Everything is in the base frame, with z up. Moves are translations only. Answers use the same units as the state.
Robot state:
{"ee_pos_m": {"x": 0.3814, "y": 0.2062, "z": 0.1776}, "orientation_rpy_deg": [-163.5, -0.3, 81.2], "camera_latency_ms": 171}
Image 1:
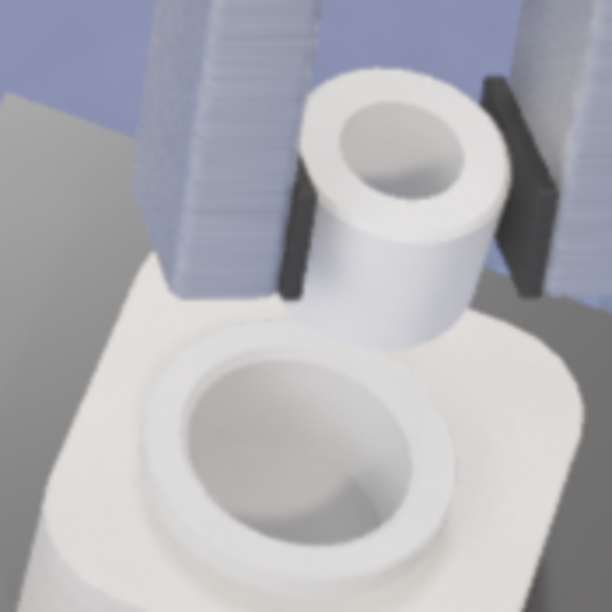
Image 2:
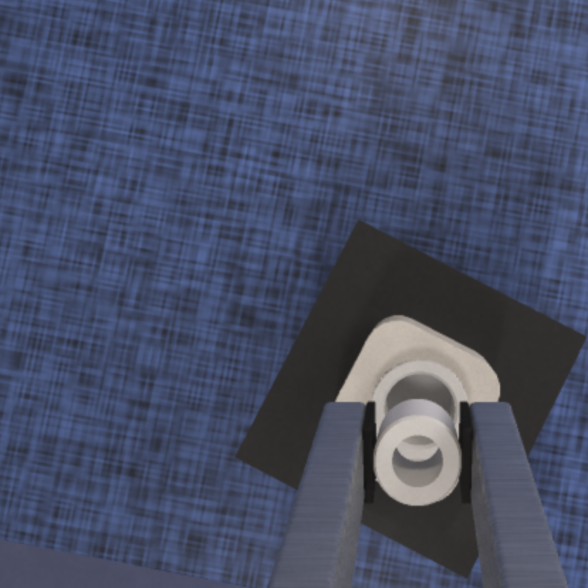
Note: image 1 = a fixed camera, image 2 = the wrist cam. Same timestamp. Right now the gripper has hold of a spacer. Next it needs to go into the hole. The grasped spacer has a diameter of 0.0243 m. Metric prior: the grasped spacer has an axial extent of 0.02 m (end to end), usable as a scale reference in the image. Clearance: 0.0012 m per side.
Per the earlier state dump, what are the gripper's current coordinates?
{"x": 0.3814, "y": 0.2062, "z": 0.1776}
